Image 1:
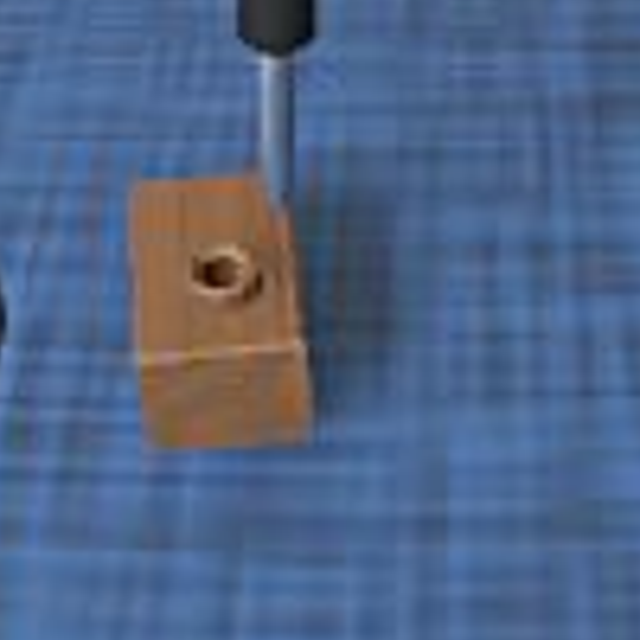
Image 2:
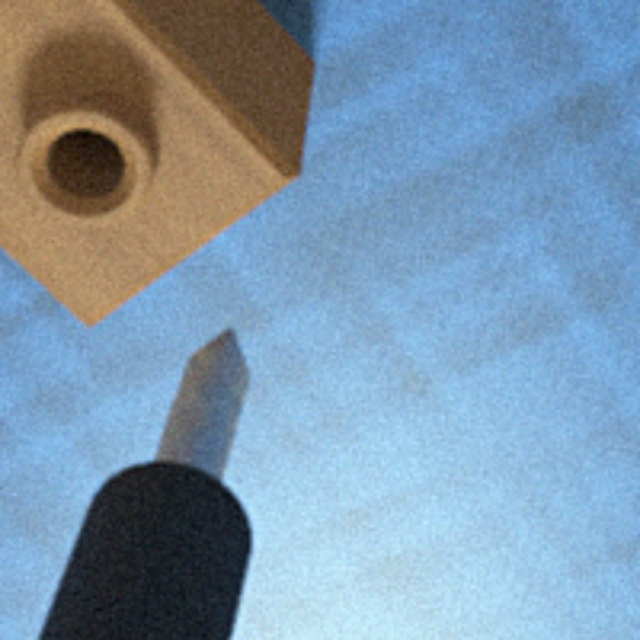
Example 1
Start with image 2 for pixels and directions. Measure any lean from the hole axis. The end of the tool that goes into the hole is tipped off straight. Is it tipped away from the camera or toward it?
away
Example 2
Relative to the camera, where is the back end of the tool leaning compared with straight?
Toward the camera
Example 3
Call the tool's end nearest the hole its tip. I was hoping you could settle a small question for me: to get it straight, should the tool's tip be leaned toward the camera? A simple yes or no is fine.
Yes
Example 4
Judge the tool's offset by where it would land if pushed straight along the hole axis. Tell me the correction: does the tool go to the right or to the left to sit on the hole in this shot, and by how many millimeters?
To the left, 14.6 millimeters
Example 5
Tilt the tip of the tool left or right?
Left
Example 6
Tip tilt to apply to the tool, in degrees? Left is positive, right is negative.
+4°
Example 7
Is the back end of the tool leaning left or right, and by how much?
Left, 4°
